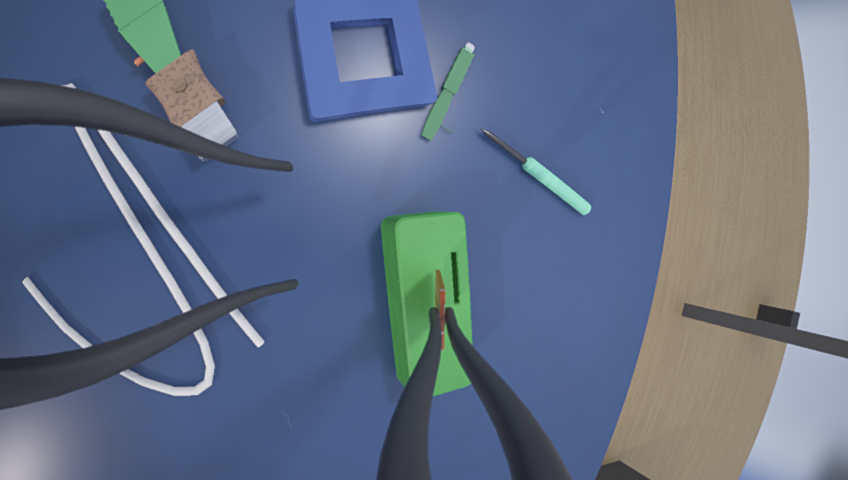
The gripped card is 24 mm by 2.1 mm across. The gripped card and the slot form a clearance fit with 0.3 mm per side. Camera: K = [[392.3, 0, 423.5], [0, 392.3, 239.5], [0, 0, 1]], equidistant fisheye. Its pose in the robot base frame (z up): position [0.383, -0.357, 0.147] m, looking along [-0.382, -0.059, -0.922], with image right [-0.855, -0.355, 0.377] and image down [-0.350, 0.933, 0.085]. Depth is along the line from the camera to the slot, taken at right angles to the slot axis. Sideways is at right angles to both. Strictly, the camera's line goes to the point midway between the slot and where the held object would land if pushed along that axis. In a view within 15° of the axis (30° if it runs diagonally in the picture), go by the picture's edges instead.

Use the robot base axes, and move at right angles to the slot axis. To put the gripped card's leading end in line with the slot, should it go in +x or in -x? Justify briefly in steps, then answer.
Move down in the image ≈ -10.5 mm, along [0.07, 1.00, 0.00]
Move away from the camera ≈ 7.1 mm, along [-1.00, 0.07, 0.00]
x: -10.5 × 0.07 + 7.1 × -1.0 = -7.8 mm
Answer: -x
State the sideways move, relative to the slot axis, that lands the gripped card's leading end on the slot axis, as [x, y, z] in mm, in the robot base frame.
[-7.8, -10.0, 0.0]
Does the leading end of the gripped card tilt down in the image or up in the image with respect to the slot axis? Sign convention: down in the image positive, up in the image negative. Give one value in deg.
-13
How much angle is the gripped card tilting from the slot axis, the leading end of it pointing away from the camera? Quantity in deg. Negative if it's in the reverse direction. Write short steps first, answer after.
Leading end at [437, 295]
30 mm back along its center line: [441, 319]
If it were straight, that would be at [469, 312]
The difference has a component of 19.8 px towards the camera
At about 2.28 px/mm, that's 19.8 / 2.28 = 8.7 mm
Its rear end leans asin(8.7 / 30) = 17° that way, so its leading end points away from the camera
Answer: 17
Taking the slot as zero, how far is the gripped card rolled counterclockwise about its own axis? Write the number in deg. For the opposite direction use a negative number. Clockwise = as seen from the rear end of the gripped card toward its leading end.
-5
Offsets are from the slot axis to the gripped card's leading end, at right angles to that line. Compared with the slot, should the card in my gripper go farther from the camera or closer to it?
It should go farther from the camera.
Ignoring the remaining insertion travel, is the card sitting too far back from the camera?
No.
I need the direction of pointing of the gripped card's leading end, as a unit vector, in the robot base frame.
[-0.30, -0.20, -0.93]
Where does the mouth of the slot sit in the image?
[455, 278]
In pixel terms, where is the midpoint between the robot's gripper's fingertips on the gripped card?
[440, 312]
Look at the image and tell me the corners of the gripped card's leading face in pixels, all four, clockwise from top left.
[435, 269], [440, 269], [439, 320], [434, 320]
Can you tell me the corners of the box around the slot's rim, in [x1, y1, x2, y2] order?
[451, 252, 460, 304]
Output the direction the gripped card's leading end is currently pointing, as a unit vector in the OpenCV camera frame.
[-0.02, -0.16, 0.99]
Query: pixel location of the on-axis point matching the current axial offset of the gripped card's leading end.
[459, 280]
